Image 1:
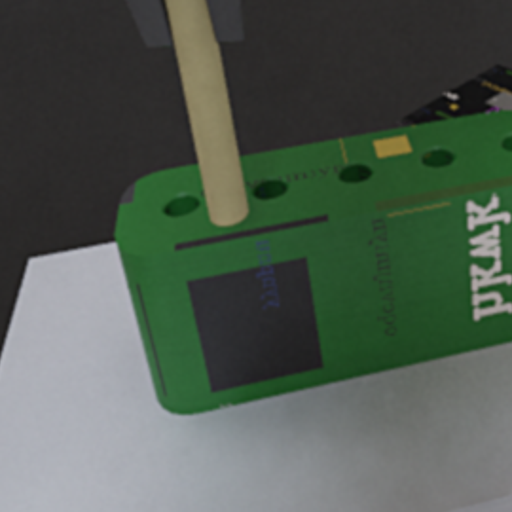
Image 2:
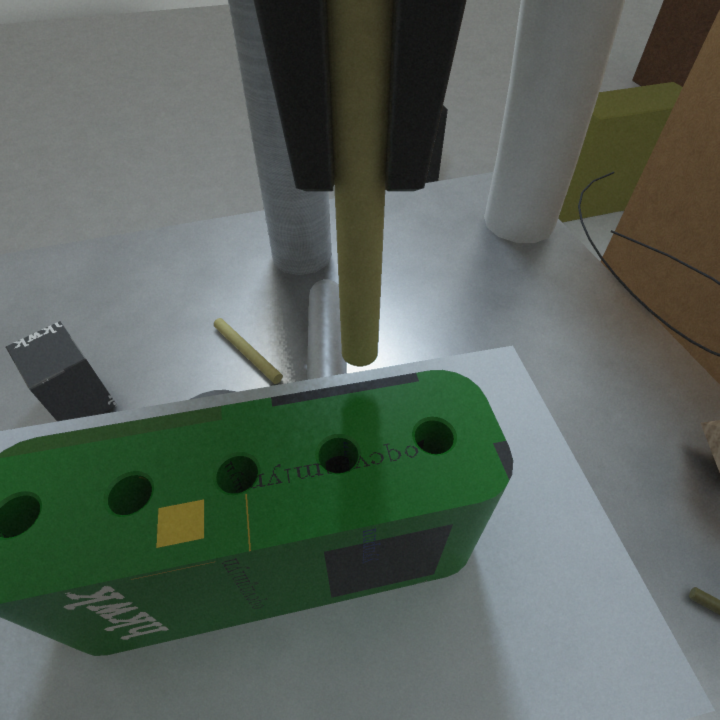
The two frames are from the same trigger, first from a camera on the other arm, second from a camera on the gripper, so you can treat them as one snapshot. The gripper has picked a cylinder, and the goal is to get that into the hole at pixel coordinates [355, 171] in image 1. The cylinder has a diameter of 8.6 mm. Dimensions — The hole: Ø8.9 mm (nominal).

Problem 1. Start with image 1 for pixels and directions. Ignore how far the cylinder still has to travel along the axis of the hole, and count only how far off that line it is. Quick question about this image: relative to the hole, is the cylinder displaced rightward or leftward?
It's displaced leftward.
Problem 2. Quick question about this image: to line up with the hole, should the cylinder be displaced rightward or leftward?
It should be displaced rightward.
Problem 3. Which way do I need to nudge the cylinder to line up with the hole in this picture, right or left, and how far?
Right, 31.5 mm
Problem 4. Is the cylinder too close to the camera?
Yes.
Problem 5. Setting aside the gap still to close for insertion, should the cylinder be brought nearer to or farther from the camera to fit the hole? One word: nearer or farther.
farther
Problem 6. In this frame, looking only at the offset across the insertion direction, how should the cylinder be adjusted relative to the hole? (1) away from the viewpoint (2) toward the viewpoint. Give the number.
1
